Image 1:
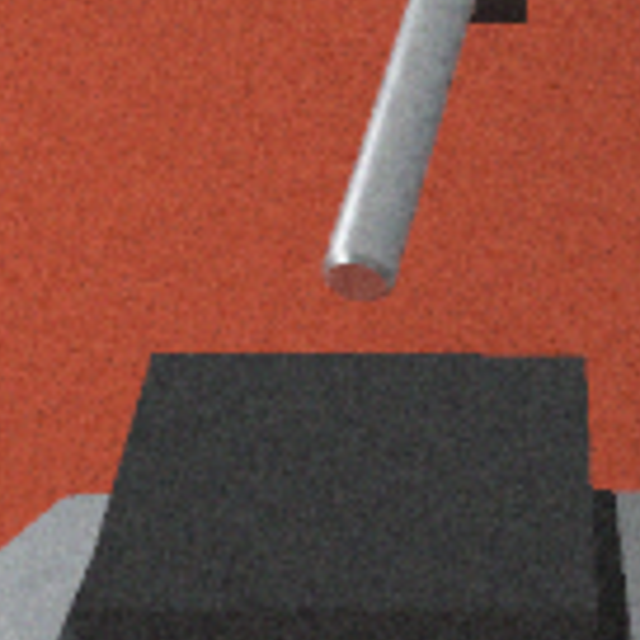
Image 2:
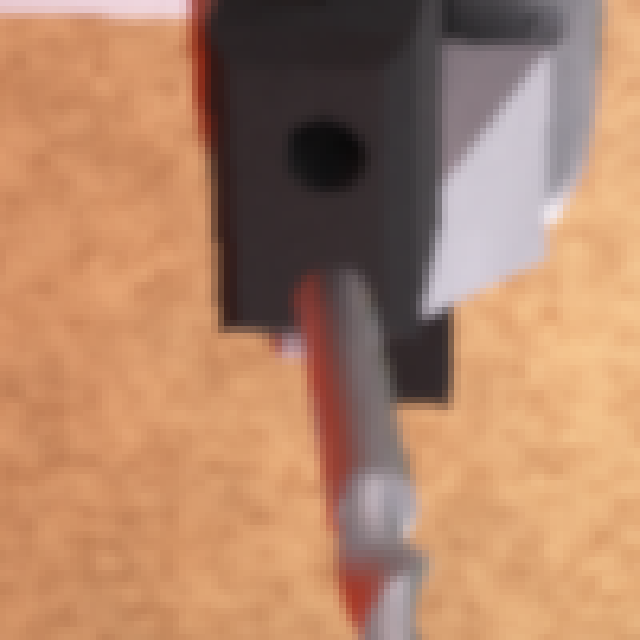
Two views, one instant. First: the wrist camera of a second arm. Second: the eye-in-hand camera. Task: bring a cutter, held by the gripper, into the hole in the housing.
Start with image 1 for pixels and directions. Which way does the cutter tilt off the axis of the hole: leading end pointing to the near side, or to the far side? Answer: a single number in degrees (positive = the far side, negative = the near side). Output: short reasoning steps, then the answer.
Leading end at [356, 282]
30 mm back along its center line: [437, 16]
If it were straight, that would be at [386, 70]
The difference has a component of 64.8 px to the near side
At about 9.49 px/mm, that's 64.8 / 9.49 = 6.8 mm
Its back end leans asin(6.8 / 30) = 13° that way, so its leading end points to the far side
Answer: +13
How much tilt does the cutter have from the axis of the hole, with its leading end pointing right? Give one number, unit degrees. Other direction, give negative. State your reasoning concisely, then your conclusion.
Leading end at [356, 282]
30 mm back along its center line: [437, 16]
If it were straight, that would be at [386, 70]
The difference has a component of 45.4 px right
At about 11.15 px/mm, that's 45.4 / 11.15 = 4.1 mm
Its back end leans asin(4.1 / 30) = 8° that way, so its leading end points left
Answer: -8
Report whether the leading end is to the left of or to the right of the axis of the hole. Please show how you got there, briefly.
Leading end at [356, 282], hole at [437, 408]
Gap along the axis ≈ 11.2 mm
Pushed straight in, it lands at [341, 386]
Its miss has a component of 97.3 px left
Scale that way ≈ 14.38 px/mm
Offset = 97.3 / 14.38 = 6.8 mm
Answer: Left
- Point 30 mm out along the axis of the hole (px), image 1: [454, 159]
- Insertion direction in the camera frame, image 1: [0.00, 0.50, -0.87]
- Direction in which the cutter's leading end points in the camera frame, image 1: [-0.16, 0.66, -0.73]
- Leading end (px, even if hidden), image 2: [332, 298]
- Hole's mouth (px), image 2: [325, 156]
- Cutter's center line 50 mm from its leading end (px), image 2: [394, 626]
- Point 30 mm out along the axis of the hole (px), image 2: [263, 357]
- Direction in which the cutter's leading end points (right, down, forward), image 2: [-0.20, -0.27, 0.94]
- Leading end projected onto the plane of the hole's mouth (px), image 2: [351, 228]
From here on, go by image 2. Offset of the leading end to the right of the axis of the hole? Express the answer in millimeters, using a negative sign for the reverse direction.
+3.6
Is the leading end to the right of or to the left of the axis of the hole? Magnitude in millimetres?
Right, 3.6 mm
